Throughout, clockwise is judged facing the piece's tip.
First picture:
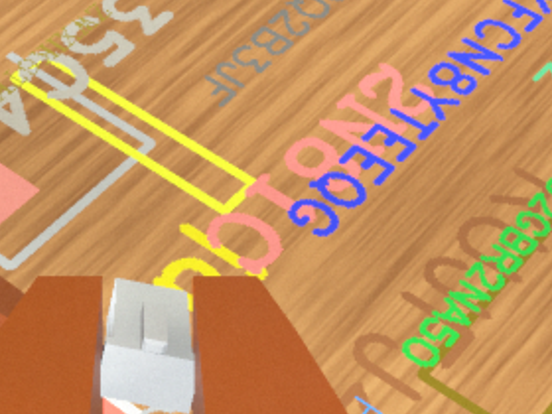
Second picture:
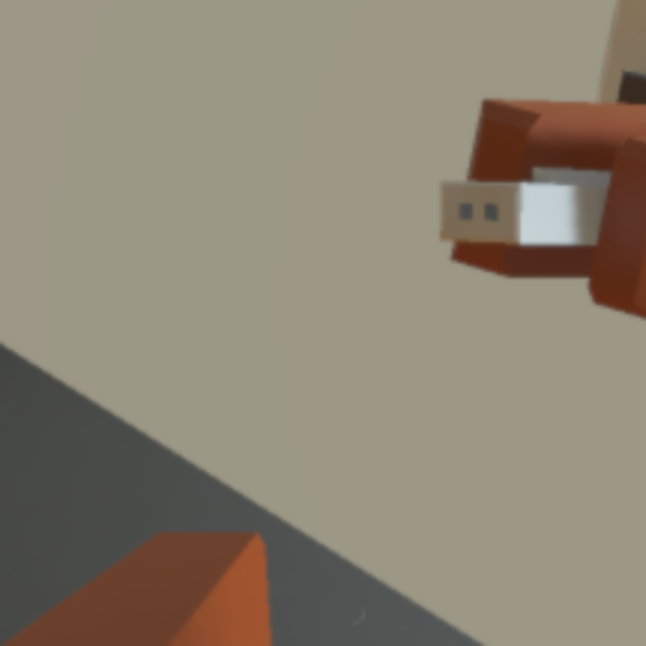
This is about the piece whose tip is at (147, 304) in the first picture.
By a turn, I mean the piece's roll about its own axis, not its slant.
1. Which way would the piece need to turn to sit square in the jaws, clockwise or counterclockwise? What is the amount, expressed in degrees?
12° clockwise
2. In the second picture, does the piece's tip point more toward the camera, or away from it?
Toward
